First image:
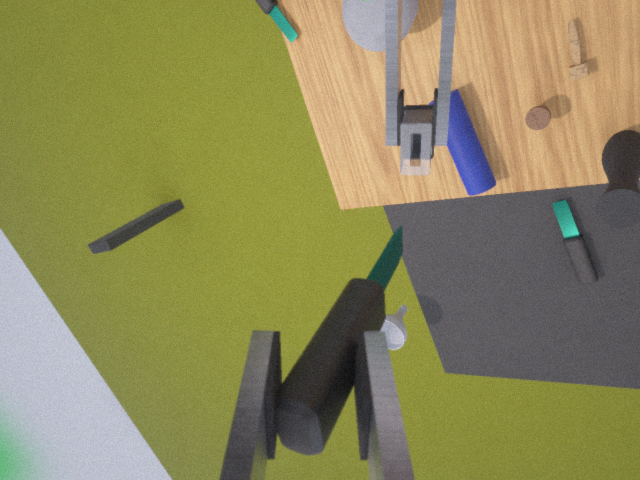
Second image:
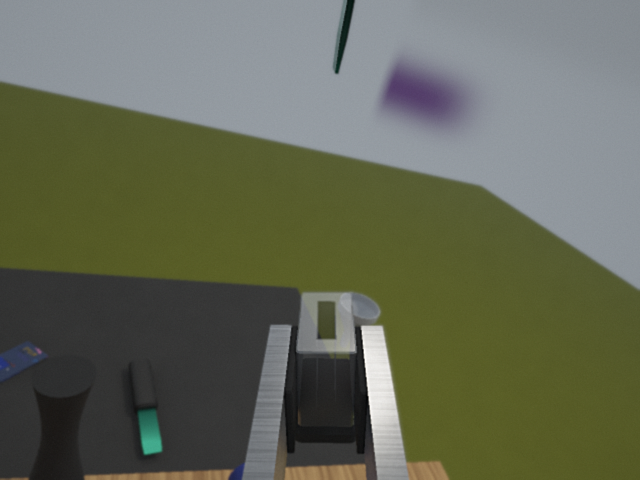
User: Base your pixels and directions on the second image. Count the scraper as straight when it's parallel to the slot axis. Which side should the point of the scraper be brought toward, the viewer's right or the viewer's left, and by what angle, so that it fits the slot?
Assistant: The viewer's right, 11°

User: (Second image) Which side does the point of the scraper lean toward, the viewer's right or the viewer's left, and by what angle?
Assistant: The viewer's left, 11°

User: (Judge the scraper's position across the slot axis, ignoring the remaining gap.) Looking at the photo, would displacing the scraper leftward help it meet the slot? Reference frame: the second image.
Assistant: Yes

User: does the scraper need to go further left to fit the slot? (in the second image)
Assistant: yes

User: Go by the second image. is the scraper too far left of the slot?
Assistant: no

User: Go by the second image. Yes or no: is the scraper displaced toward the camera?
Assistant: No

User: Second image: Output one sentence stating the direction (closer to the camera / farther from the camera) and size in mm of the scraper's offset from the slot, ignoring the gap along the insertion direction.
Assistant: The scraper is 16 mm farther from the camera.

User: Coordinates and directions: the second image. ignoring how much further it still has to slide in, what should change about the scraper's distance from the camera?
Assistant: make it closer
